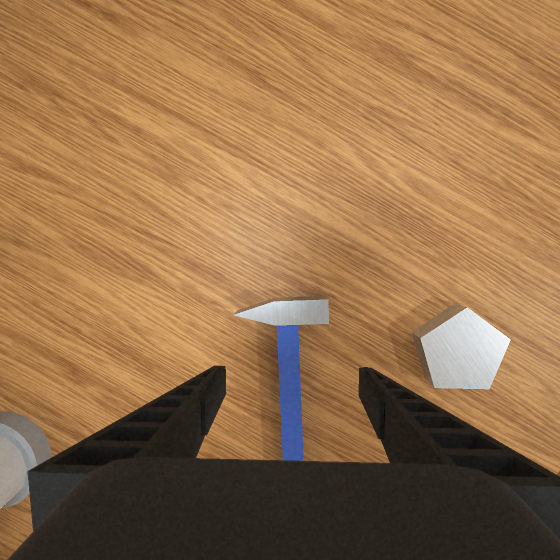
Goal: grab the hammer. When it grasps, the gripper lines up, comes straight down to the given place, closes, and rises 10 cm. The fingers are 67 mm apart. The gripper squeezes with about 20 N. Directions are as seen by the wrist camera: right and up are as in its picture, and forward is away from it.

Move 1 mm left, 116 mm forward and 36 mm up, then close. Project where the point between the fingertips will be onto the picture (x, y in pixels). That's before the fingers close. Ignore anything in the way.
(285, 296)

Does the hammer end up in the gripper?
No.

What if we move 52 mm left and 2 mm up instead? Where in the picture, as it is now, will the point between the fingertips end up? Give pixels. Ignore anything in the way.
(189, 377)

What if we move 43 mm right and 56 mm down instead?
(375, 491)
